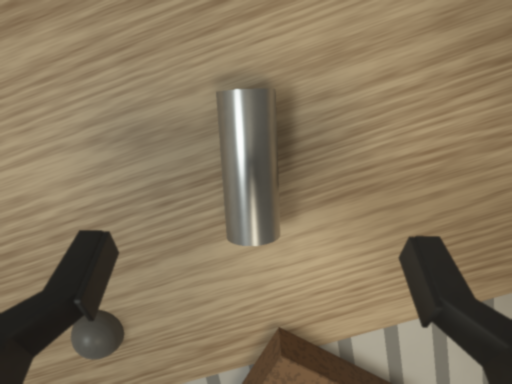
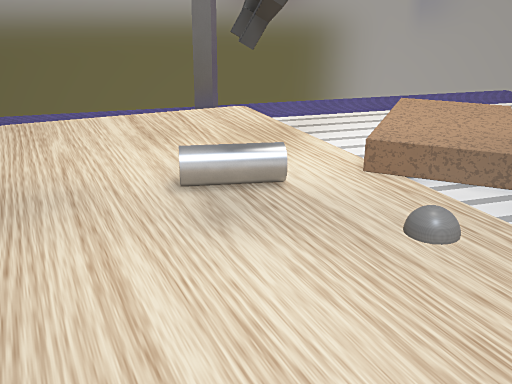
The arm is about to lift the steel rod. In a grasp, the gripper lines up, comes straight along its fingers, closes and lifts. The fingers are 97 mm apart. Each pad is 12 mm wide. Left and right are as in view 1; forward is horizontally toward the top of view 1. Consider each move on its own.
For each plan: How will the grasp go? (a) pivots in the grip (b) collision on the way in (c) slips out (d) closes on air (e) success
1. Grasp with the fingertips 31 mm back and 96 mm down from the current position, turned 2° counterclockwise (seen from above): c
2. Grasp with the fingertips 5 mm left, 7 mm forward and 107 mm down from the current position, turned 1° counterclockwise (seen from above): e
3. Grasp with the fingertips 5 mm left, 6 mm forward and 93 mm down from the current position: c
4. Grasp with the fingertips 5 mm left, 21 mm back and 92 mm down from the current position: c
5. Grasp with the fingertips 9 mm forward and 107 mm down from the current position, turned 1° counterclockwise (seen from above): e
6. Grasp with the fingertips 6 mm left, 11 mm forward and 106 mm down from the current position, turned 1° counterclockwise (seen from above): e
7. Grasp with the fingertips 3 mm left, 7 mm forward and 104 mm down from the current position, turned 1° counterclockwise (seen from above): e
